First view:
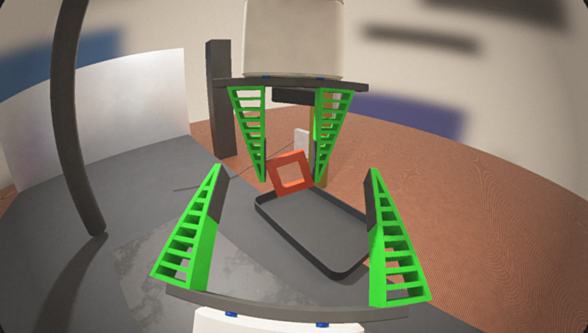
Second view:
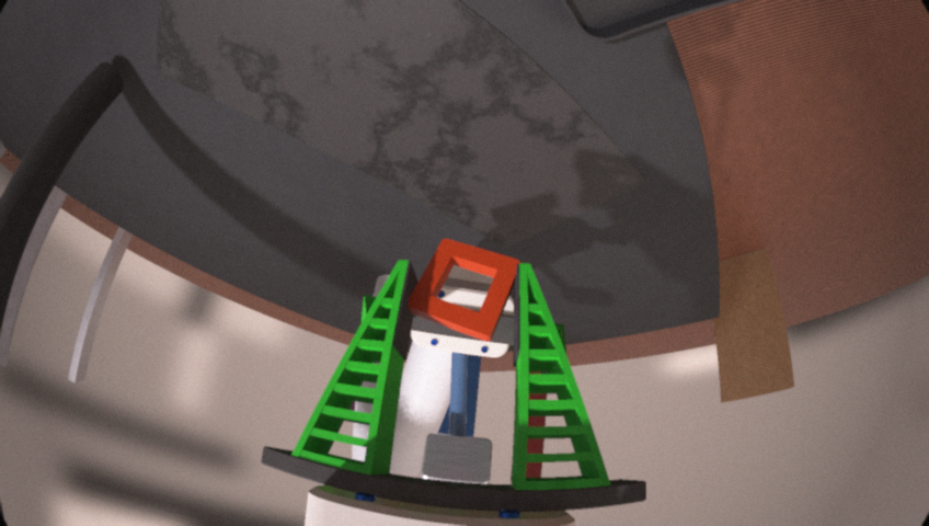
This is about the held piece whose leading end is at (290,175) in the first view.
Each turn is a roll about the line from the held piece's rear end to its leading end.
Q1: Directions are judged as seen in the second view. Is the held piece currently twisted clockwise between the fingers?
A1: Yes
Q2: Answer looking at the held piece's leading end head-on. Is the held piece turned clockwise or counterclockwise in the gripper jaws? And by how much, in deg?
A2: 19° counterclockwise
